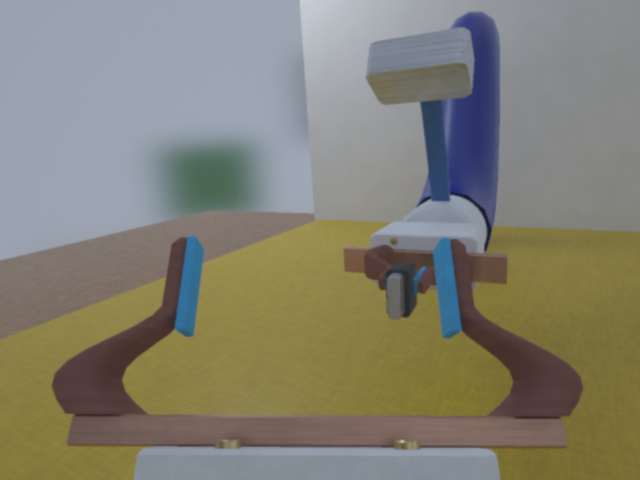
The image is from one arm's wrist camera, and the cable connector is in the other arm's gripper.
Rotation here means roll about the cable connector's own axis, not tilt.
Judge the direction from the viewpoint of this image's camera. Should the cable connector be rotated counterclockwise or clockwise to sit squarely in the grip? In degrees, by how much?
clockwise, 1°
